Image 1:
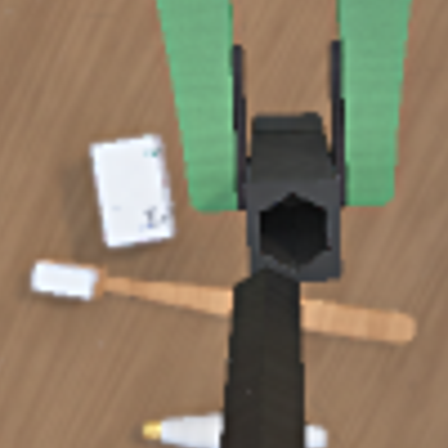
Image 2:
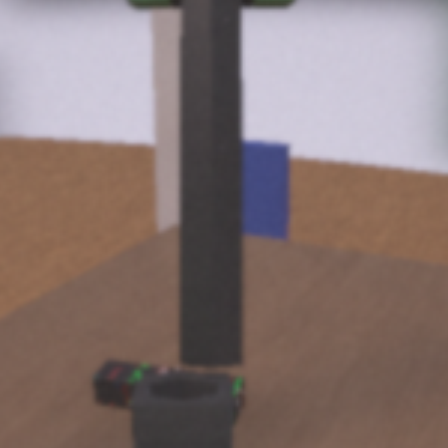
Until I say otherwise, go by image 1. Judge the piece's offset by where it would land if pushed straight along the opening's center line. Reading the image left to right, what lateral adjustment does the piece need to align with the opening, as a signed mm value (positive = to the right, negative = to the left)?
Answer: +3.9 mm

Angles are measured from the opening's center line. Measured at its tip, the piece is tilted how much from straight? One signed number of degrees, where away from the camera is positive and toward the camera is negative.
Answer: -6°

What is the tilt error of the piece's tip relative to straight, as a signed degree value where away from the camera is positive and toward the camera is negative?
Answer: -6°

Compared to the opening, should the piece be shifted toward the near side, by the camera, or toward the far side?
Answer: Toward the near side, 9.6 mm.

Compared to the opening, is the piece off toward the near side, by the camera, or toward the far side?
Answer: Toward the far side, 9.6 mm.
